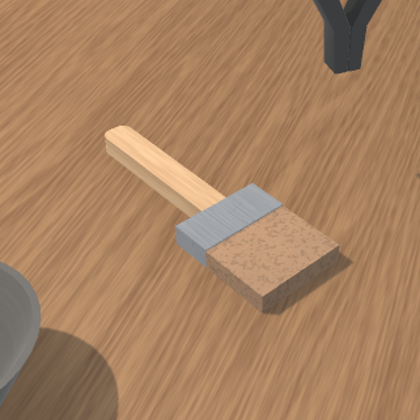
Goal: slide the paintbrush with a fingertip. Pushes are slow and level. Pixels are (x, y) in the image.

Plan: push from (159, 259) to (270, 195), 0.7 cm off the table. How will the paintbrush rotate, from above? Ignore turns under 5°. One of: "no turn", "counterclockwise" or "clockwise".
counterclockwise
